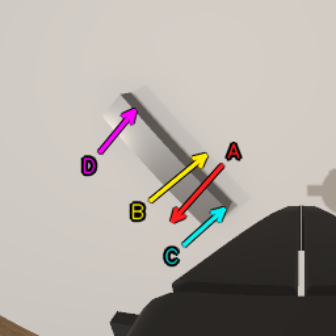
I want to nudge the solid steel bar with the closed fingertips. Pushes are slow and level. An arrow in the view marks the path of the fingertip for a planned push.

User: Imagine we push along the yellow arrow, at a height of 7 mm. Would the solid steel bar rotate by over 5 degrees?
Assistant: Yes

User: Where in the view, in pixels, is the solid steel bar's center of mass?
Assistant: (166, 159)

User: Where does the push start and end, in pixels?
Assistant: From (150, 200) to (205, 155)
